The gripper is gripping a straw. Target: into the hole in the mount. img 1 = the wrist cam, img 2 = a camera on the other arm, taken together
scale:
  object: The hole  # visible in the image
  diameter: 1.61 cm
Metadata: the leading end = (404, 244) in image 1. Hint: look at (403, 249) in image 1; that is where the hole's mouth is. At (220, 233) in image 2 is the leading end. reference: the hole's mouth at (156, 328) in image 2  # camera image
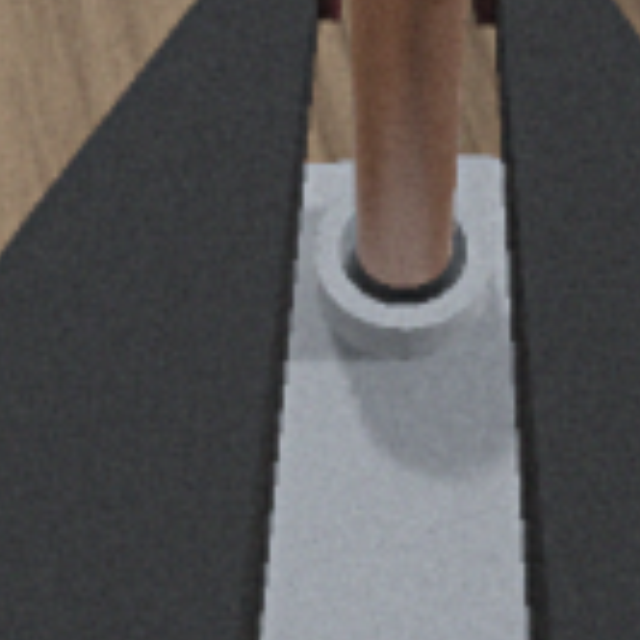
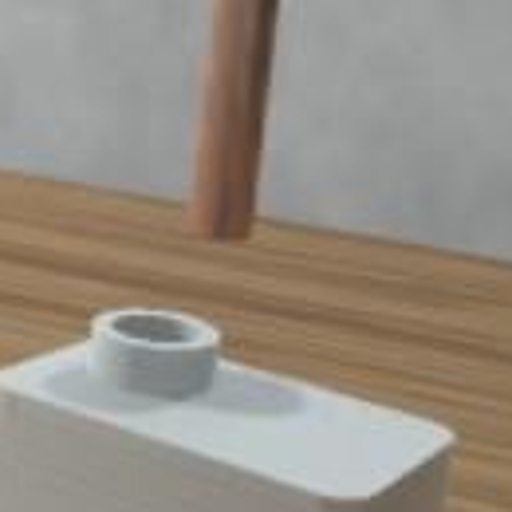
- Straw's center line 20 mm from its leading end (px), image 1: (405, 148)
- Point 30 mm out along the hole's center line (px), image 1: (405, 115)
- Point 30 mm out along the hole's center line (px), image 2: (175, 159)
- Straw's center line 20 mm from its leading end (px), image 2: (233, 115)
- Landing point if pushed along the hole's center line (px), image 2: (206, 344)
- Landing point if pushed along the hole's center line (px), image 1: (402, 324)

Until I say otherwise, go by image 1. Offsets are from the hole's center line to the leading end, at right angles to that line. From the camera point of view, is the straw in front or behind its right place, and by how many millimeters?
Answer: In front, 10.5 mm

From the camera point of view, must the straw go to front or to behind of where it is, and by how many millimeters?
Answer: To behind, 10.5 mm

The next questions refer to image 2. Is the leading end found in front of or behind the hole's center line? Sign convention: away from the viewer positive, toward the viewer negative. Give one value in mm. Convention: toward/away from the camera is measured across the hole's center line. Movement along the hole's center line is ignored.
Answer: -5.7

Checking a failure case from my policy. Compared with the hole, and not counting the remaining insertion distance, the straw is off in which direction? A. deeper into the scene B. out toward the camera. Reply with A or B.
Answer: B
